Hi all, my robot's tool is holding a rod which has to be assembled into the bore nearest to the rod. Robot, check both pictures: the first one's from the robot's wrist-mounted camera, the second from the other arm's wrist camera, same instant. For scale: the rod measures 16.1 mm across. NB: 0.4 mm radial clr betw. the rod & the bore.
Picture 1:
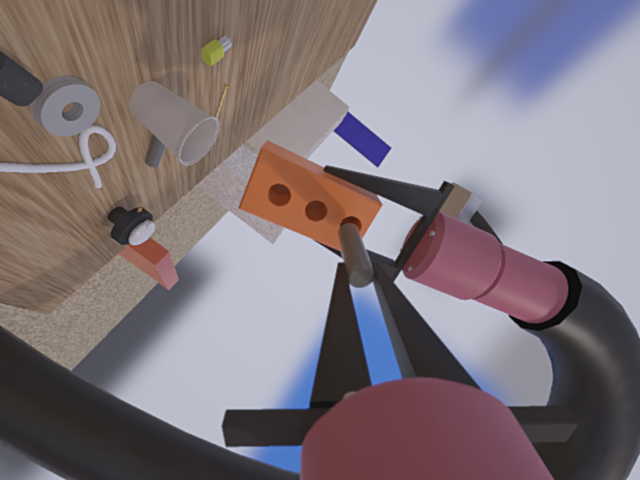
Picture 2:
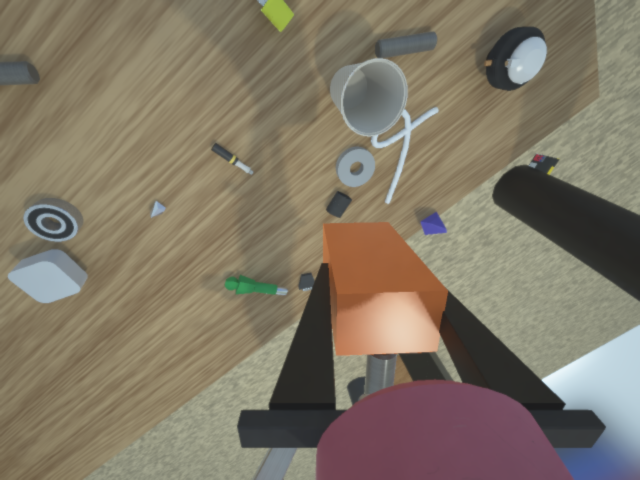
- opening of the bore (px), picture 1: (350, 226)
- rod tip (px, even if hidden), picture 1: (348, 232)
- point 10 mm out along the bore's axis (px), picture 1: (352, 232)
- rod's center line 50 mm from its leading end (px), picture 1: (358, 268)
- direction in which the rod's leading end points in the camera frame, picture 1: [-0.03, -0.45, 0.89]
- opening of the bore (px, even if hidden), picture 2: (381, 336)
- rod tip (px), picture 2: (382, 346)
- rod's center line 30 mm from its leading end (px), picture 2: (378, 387)
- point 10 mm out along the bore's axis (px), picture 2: (380, 351)
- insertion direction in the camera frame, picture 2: [0.00, -0.93, -0.37]
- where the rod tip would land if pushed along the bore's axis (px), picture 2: (383, 333)
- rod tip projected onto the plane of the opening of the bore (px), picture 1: (346, 227)
